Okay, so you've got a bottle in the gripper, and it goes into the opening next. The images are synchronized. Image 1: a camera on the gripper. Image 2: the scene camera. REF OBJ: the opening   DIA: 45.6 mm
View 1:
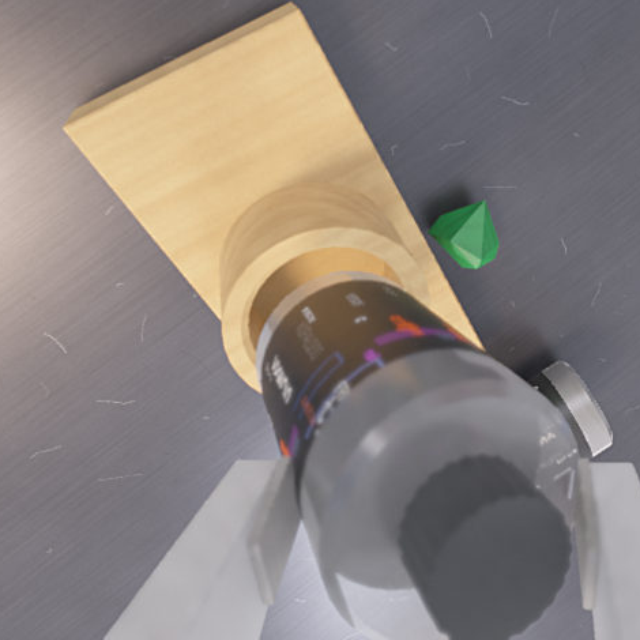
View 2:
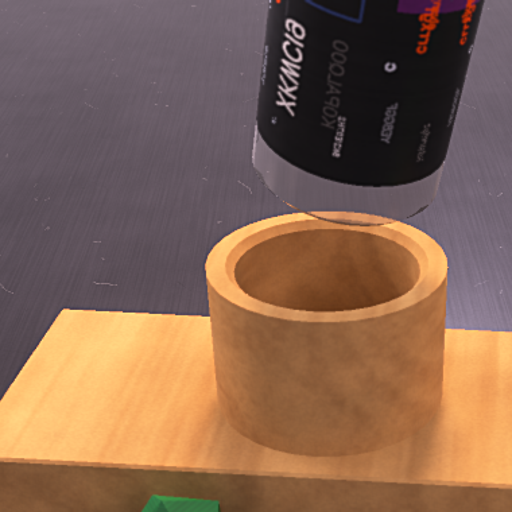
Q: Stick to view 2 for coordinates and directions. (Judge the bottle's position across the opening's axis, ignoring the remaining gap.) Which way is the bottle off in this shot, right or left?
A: It's off to the right.

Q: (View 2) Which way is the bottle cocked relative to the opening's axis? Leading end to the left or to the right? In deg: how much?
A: left, 9°

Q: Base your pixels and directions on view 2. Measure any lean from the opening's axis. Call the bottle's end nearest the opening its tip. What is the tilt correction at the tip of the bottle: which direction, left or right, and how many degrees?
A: Right, 9°

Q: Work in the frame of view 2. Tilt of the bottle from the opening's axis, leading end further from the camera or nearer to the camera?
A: further

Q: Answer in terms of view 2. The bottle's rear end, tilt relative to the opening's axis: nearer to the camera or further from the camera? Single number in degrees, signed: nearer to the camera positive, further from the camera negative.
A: 11

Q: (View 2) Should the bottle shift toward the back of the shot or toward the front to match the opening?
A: Toward the back

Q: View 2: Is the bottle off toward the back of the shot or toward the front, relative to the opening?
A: Toward the front
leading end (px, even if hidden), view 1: (344, 351)
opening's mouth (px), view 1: (332, 321)
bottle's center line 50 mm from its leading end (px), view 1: (406, 437)
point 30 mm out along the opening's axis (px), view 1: (352, 382)
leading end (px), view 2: (345, 175)
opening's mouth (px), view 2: (327, 261)
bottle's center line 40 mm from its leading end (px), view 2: (374, 14)
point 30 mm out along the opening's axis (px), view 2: (324, 145)
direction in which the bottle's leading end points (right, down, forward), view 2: [-0.21, 0.72, 0.66]
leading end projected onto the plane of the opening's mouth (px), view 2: (346, 265)
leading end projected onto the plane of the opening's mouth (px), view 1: (328, 306)

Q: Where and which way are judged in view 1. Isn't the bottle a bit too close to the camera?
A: Yes
